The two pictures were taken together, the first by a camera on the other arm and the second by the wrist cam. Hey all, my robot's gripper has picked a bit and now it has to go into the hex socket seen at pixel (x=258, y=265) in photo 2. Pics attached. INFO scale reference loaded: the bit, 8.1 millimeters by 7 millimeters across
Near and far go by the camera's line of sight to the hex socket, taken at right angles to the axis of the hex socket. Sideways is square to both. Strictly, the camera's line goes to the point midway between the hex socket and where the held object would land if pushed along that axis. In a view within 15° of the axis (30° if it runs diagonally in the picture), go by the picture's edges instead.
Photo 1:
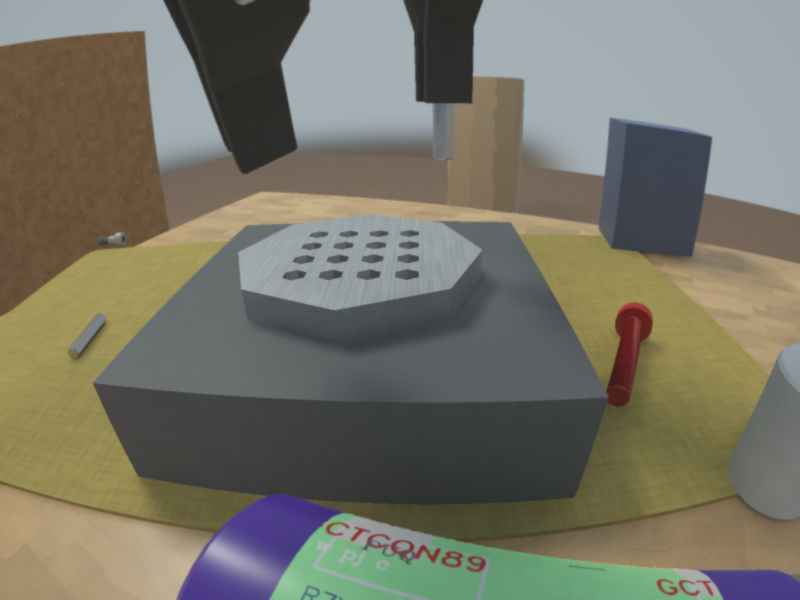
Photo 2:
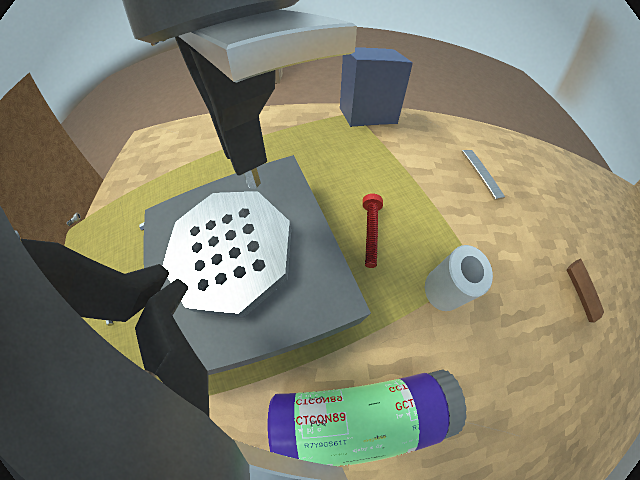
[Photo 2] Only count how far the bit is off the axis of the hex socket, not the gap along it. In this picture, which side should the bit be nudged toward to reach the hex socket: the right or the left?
It should be nudged toward the left.

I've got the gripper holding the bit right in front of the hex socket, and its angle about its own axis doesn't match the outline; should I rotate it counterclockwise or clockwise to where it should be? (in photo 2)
Rotate it 12° clockwise.

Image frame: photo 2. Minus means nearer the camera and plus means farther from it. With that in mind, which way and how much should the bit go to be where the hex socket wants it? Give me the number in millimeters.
-32 mm

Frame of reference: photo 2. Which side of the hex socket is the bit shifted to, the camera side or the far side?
The far side, 32 mm.
